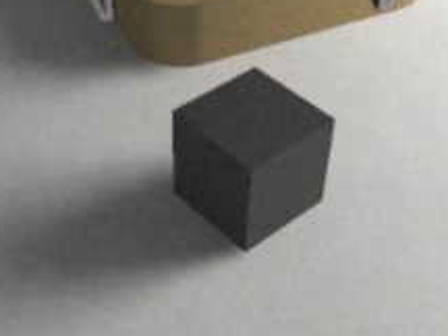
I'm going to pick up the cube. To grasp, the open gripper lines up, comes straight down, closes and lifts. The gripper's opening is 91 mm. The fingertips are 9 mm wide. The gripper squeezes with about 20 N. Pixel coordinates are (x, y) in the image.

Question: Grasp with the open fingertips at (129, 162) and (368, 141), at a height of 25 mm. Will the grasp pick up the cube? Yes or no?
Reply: Yes
